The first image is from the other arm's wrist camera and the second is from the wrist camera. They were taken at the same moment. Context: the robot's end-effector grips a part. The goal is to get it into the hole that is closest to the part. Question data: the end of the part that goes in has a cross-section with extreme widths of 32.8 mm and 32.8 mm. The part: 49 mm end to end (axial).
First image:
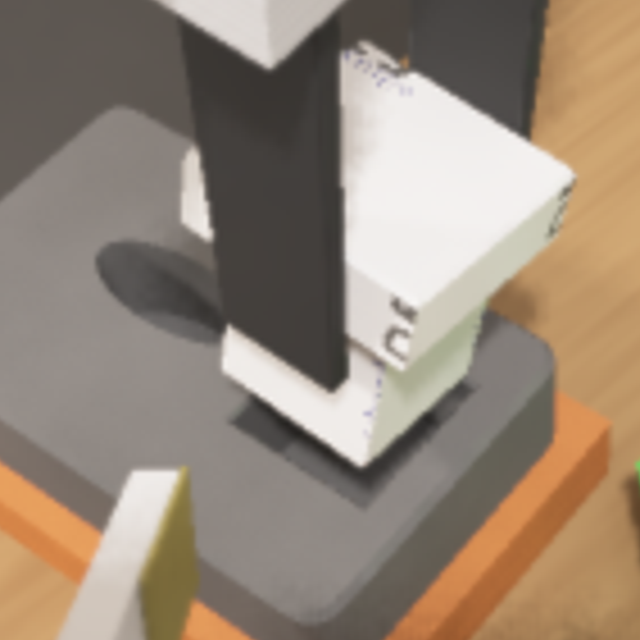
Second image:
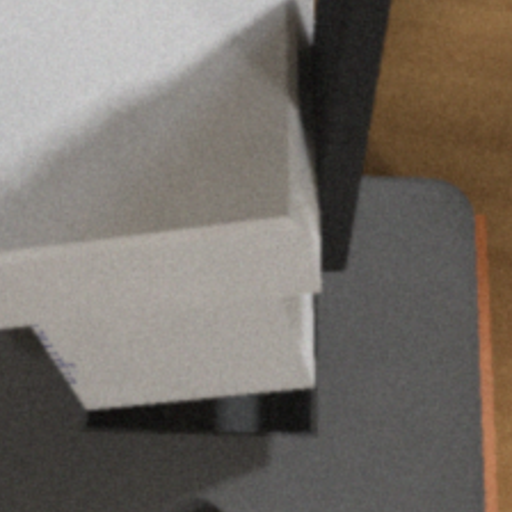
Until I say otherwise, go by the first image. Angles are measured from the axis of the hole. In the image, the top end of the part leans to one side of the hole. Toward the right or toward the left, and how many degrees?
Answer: Toward the right, 15°
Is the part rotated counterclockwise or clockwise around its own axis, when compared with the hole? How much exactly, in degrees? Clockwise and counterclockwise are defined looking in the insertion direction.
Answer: counterclockwise, 2°
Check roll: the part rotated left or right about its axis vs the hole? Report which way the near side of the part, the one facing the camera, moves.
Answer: right
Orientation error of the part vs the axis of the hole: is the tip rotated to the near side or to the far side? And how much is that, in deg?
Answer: near side, 4°
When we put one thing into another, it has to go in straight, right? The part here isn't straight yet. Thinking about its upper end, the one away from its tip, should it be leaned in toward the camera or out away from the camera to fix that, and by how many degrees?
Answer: In toward the camera, 4 degrees.
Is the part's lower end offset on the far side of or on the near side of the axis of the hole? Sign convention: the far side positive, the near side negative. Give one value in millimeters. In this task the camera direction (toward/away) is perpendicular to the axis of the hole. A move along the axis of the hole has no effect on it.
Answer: 0.1
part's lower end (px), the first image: (347, 371)
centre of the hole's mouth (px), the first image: (352, 402)
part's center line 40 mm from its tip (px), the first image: (380, 205)
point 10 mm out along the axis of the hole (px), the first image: (346, 370)
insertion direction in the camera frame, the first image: [0.04, 0.50, 0.86]
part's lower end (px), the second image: (200, 298)
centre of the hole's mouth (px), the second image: (200, 324)
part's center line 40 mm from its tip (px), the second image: (124, 131)
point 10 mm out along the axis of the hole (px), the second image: (201, 297)
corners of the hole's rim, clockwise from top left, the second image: (95, 222), (311, 227), (311, 431), (85, 425)
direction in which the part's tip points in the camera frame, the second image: [0.24, 0.44, 0.87]
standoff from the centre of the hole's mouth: 9.7 mm
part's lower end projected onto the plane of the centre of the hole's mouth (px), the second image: (199, 324)
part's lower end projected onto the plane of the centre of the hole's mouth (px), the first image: (352, 401)
